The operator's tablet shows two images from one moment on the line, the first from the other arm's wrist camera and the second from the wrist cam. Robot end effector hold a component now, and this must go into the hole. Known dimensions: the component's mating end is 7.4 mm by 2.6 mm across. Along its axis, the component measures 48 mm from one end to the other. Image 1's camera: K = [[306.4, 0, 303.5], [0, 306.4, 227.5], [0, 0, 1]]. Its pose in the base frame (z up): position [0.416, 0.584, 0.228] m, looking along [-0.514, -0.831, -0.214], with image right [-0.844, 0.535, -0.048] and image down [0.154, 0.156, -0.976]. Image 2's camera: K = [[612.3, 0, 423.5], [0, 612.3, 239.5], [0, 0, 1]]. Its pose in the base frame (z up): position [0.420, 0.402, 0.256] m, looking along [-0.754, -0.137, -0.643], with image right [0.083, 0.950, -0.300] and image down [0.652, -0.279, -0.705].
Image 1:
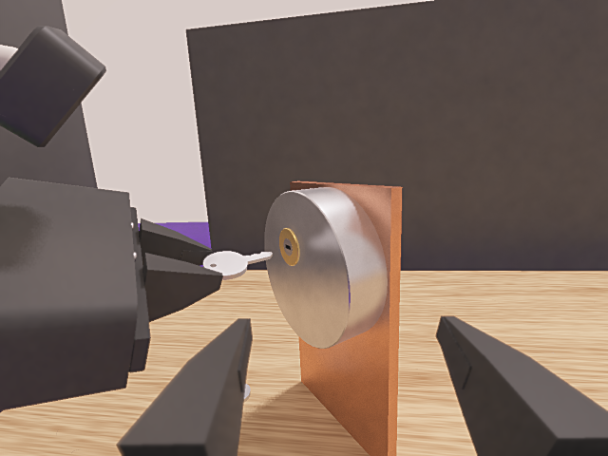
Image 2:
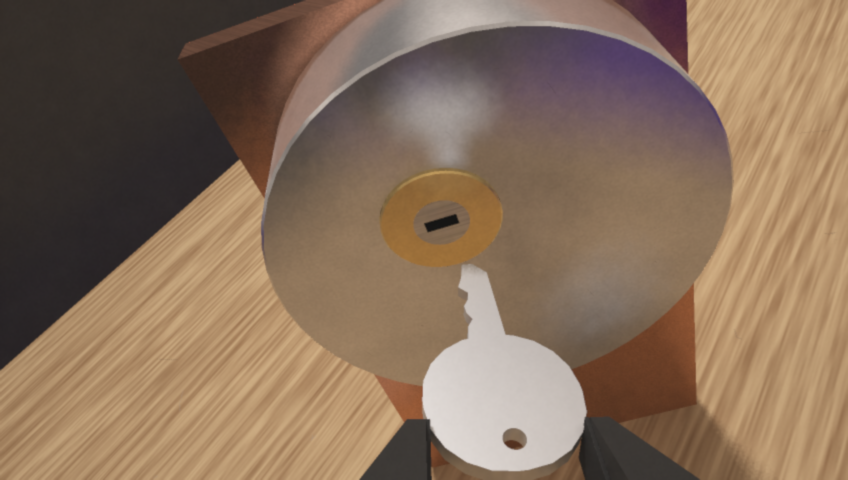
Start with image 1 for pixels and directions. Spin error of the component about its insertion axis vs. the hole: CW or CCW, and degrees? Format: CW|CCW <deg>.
CW 18

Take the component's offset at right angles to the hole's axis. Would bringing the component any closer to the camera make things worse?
Yes

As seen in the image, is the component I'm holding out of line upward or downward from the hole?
downward

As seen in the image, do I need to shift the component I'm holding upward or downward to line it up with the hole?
upward

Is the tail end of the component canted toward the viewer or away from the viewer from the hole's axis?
toward

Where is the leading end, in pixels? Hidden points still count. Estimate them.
(271, 254)

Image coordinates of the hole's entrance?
(287, 247)

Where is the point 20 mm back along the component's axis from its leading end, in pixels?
(245, 260)

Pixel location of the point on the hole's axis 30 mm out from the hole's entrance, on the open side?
(250, 255)

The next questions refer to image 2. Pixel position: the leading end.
(466, 268)

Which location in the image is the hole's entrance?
(441, 223)

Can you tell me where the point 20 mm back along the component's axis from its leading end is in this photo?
(485, 339)

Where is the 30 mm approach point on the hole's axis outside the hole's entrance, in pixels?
(457, 318)

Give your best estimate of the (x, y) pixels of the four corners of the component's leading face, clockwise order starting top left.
(461, 264), (471, 263), (471, 272), (461, 273)

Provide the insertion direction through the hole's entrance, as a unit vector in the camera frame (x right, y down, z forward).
[-0.08, -0.65, 0.75]

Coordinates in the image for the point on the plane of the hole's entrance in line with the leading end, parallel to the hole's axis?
(457, 223)

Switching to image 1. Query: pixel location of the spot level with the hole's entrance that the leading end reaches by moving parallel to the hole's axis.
(290, 249)
